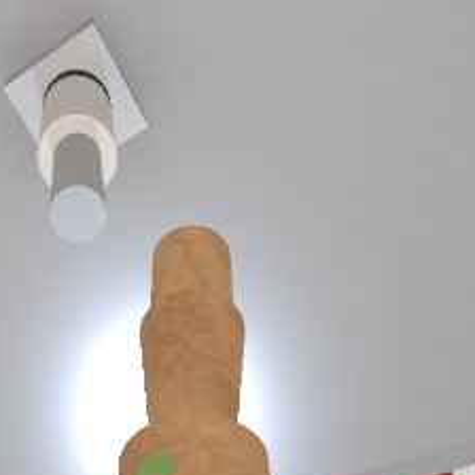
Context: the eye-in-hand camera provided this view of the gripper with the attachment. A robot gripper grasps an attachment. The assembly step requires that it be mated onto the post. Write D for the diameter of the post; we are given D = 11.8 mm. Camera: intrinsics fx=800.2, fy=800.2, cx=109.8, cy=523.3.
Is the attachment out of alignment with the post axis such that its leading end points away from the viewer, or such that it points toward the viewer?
toward
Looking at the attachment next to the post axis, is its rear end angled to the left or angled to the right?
left
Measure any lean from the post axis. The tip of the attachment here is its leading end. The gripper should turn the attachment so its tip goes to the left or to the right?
So the tip goes to the left.
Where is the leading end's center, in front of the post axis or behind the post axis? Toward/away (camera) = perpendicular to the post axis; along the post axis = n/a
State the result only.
behind
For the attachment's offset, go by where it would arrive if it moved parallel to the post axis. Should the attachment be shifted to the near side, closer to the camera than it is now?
Yes
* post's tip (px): [77, 215]
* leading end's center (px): [191, 259]
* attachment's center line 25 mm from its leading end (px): [191, 336]
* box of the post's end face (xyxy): [49, 185, 106, 243]
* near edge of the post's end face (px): [72, 186]
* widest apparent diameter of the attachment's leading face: 78 px
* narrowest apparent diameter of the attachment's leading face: 67 px
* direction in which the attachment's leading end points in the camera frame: [0.06, -0.80, 0.60]
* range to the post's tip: 17.8 cm
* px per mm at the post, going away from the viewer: 4.9
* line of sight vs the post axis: 19°
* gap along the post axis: 2 mm
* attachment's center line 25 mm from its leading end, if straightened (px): [206, 310]
